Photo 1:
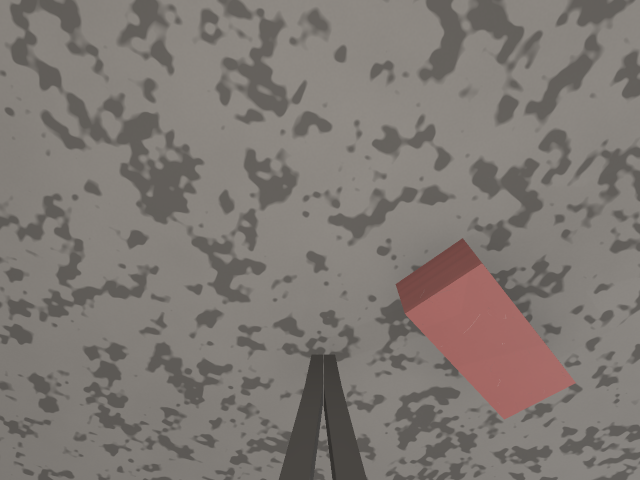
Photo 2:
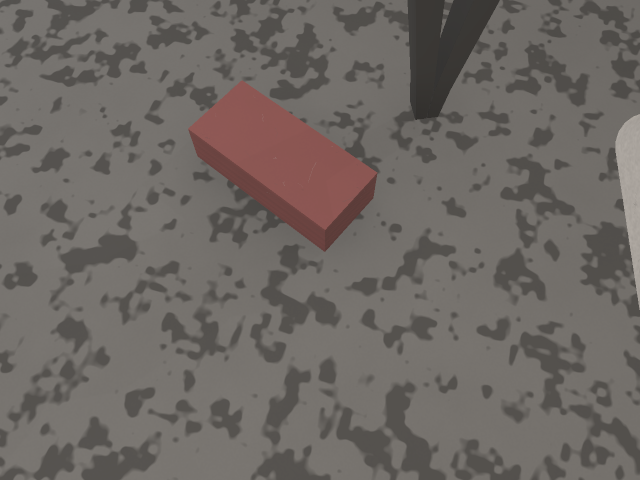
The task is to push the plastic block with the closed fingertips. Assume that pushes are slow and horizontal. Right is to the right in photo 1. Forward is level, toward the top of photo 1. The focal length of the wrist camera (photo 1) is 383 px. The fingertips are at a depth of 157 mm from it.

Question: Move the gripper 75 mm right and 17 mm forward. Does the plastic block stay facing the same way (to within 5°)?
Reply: No

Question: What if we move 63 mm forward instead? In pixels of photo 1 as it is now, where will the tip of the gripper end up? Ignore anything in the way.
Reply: (323, 221)

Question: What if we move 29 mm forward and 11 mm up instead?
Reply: (323, 324)

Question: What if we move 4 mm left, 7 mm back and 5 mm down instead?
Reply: (314, 368)
